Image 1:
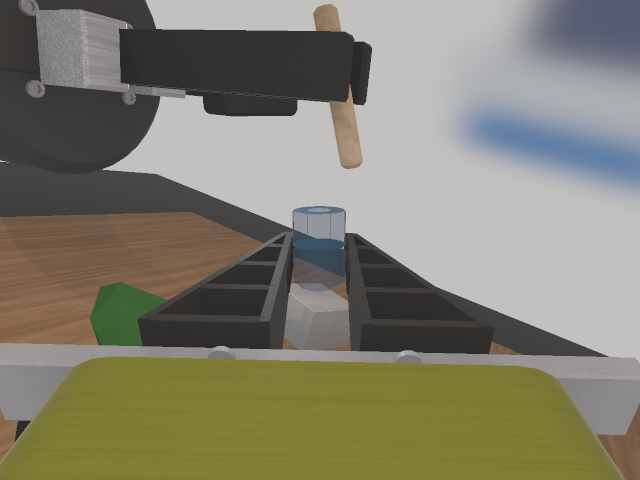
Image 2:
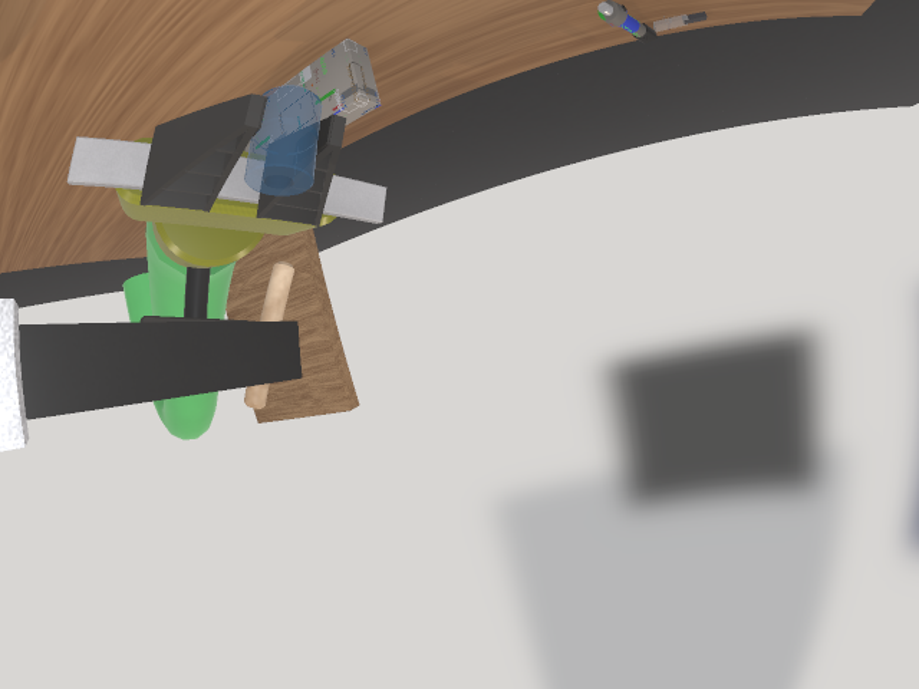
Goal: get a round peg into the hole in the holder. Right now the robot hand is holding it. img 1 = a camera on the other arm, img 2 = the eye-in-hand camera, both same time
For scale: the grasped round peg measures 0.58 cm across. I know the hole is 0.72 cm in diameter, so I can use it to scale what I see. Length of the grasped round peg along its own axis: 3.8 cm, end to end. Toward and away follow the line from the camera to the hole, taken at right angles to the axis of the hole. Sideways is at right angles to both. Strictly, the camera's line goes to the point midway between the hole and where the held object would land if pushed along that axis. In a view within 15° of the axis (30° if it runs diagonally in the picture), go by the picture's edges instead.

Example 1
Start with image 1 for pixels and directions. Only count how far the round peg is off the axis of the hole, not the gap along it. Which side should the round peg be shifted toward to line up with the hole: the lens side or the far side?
the far side

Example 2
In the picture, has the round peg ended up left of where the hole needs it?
No

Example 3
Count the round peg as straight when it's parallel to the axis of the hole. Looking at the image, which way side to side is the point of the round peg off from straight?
Right

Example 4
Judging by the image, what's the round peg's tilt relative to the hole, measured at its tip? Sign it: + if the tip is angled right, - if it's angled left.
11°

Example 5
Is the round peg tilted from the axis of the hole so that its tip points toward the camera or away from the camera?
Away
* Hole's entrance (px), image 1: x=319, y=210
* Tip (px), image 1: x=352, y=167
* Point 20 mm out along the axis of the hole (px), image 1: x=318, y=143
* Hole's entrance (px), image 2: x=278, y=182
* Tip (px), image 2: x=285, y=263
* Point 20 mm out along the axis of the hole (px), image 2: x=271, y=265
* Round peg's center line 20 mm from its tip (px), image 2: x=267, y=337
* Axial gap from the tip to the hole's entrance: 14 mm
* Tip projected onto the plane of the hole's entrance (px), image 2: x=288, y=214
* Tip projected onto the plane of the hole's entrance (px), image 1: x=351, y=220
